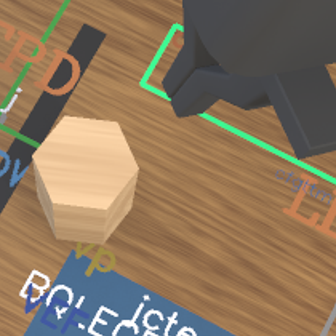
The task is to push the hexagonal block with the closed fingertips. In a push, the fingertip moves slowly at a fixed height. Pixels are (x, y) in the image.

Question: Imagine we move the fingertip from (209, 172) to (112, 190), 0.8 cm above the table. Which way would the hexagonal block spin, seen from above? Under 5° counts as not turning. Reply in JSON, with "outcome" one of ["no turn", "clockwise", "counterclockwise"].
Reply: {"outcome": "no turn"}
